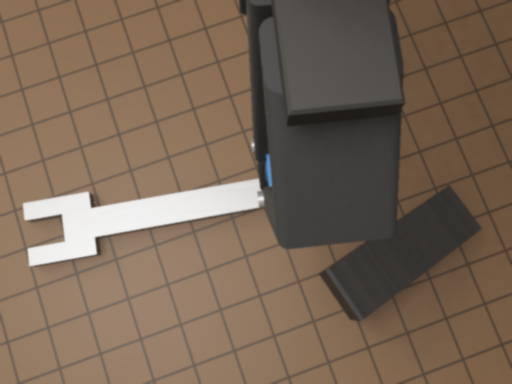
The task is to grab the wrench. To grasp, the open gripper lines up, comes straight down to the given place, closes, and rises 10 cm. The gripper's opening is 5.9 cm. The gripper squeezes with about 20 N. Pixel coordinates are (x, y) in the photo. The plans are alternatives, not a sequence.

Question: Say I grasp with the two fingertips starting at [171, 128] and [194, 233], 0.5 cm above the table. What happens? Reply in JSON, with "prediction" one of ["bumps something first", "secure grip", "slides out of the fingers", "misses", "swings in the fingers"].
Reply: {"prediction": "secure grip"}

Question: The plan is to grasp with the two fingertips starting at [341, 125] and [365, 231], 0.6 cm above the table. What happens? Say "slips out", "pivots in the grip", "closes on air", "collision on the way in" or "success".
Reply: collision on the way in

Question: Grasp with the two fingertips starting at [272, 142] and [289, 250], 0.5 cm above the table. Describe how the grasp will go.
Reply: It's held firmly, and lifts cleanly.

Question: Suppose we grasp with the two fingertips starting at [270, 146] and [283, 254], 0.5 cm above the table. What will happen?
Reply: It's held firmly, and lifts cleanly.

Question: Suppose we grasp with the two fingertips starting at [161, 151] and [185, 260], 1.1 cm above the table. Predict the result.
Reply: The fingers miss it, and close on air.

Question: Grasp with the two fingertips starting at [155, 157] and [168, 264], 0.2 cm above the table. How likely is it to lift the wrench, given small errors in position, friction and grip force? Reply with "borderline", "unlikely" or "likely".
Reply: likely

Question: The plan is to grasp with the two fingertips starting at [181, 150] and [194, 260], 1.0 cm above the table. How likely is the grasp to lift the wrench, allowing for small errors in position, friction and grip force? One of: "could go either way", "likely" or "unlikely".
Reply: could go either way
